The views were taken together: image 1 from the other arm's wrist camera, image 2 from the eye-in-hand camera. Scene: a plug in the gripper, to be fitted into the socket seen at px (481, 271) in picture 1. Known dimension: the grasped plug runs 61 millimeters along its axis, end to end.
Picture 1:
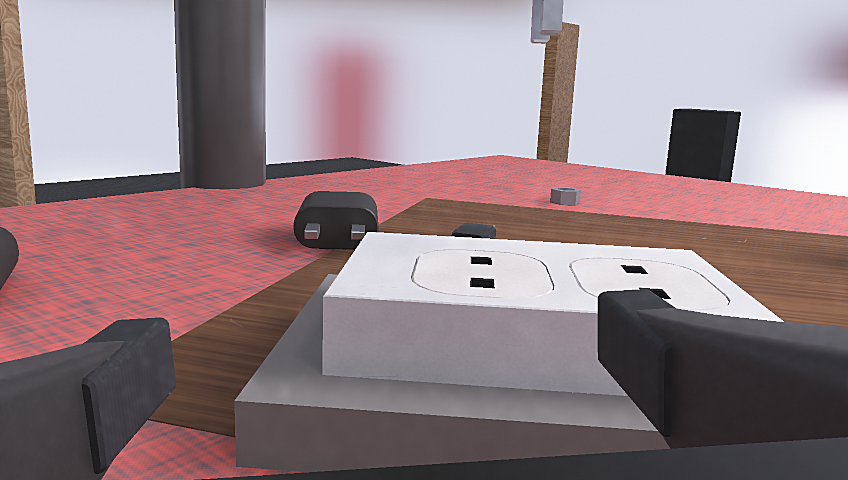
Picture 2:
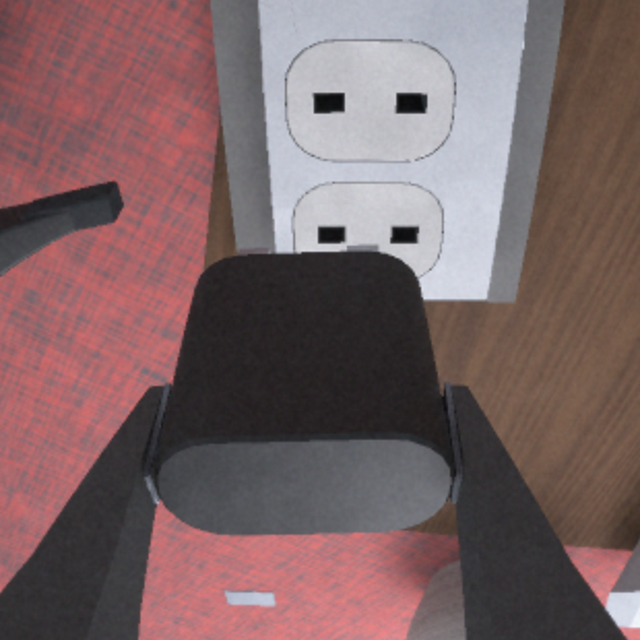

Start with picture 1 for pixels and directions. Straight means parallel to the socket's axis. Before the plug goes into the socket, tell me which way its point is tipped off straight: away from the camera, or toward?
Toward
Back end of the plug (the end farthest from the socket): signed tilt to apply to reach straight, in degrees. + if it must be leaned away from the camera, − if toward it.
-1.5°
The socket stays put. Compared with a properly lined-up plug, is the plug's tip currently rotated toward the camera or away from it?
The tip is rotated 1.5° toward the camera.
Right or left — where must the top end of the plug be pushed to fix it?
It must be pushed to the right.
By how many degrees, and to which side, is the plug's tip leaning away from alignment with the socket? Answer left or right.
1.5 degrees, right
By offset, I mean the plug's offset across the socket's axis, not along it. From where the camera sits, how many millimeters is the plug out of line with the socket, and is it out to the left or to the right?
11.3 mm, to the right
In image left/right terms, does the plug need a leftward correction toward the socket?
Yes
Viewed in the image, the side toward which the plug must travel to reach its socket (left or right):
Left
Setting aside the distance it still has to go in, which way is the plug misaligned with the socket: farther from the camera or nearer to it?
Nearer
